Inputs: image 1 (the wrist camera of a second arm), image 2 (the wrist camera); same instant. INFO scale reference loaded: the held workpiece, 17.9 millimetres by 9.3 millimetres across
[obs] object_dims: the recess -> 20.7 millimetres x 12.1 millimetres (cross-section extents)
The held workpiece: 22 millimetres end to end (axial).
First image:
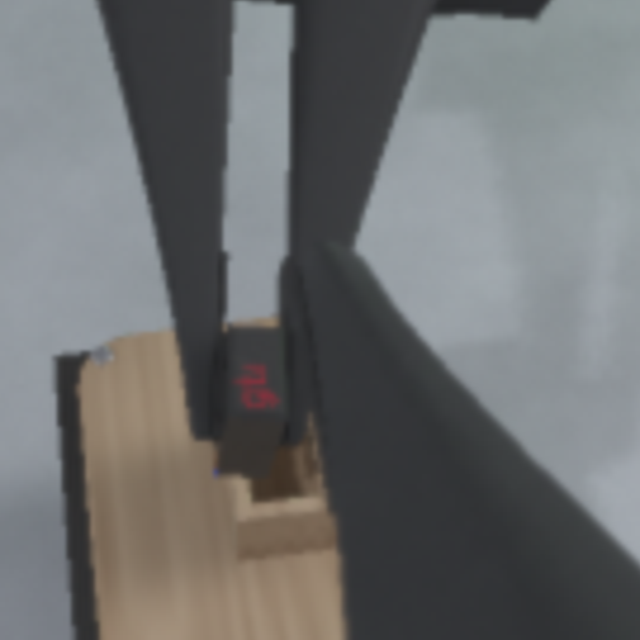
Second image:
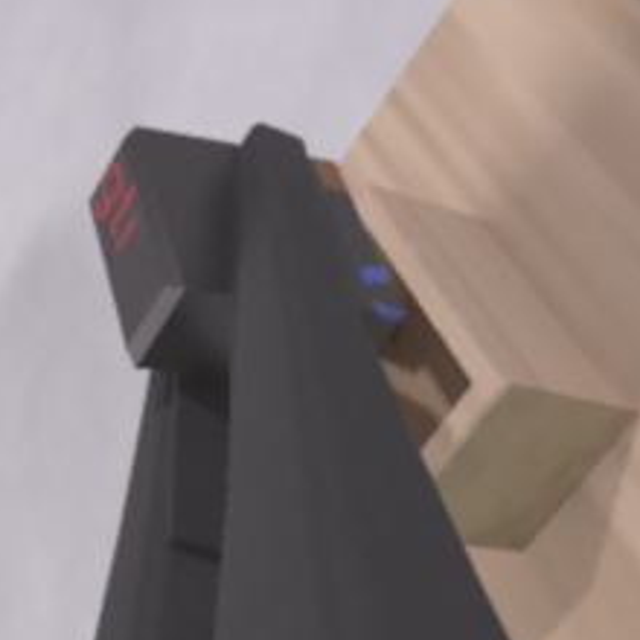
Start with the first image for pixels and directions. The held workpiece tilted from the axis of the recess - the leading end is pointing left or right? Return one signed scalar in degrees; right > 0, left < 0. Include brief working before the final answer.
Leading end at [239, 434]
20 mm back along its center line: [255, 374]
If it were straight, that would be at [237, 372]
The difference has a component of 18.0 px right
At about 6.19 px/mm, that's 18.0 / 6.19 = 2.9 mm
Its tail end leans asin(2.9 / 20) = 8° that way, so its leading end points left
So: -8
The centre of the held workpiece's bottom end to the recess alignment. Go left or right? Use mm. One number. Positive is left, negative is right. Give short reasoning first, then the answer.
Leading end at [239, 434], recess at [276, 447]
Gap along the axis ≈ 7.7 mm
Pushed straight in, it lands at [239, 455]
Its miss has a component of 36.8 px left
Scale that way ≈ 5.52 px/mm
Offset = 36.8 / 5.52 = 6.7 mm
So: -6.7
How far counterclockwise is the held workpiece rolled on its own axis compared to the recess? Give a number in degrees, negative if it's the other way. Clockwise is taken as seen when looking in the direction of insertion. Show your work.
Across its leading end, its midline runs from [218, 433] to [259, 436]
Matched to the recess, that would run from [218, 435] to [259, 433]
So it's rolled about 8° clockwise
So: -8
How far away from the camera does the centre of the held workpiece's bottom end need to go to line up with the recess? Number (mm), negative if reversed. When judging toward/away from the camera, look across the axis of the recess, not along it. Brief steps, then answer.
The first image: leading end at [239, 434], recess at [276, 447]
The second image: leading end at [351, 271], recess at [376, 348]
Let g be the gap along the axis, d the offset away from the first image's camera, and s the offset to the right in the first image
s ≈ -6.7 mm
In the first image it looks 2.0 mm out along the axis: 0.49 g + 0.87 d + 0.03 s = 2.0
In the second image it looks 3.4 mm out along the axis: 0.74 g - 0.48 d + 0.47 s = 3.4
Solving: g = 7.7 mm, d = -1.8 mm
So: 1.8
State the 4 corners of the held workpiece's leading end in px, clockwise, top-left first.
[218, 394], [259, 397], [260, 476], [218, 473]
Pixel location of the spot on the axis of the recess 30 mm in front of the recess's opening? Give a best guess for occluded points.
[279, 355]
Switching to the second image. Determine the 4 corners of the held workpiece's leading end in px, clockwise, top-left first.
[342, 178], [404, 314], [361, 371], [305, 233]
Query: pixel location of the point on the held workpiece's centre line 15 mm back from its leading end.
[201, 251]
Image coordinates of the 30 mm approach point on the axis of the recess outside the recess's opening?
[101, 287]
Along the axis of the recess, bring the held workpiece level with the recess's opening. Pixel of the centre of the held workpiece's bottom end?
[414, 287]
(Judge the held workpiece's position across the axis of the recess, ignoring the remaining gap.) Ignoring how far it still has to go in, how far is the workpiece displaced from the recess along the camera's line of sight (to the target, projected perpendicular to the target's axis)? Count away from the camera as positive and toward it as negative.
-3.2 mm
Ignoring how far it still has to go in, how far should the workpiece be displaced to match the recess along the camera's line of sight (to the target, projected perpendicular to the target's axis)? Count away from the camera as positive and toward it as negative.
+3.2 mm
